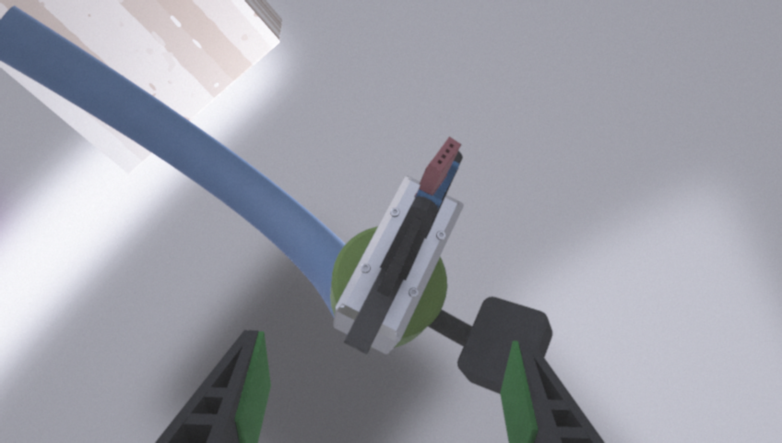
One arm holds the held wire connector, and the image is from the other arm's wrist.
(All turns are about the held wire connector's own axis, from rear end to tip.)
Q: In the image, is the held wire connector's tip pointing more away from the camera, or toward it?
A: toward
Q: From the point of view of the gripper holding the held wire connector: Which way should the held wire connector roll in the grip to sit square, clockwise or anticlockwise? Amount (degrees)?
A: clockwise, 8 degrees
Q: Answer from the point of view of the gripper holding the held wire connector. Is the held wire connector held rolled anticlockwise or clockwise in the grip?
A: anticlockwise
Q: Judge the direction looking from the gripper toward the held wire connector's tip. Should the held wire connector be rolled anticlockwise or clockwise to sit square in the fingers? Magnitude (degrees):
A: clockwise, 8 degrees
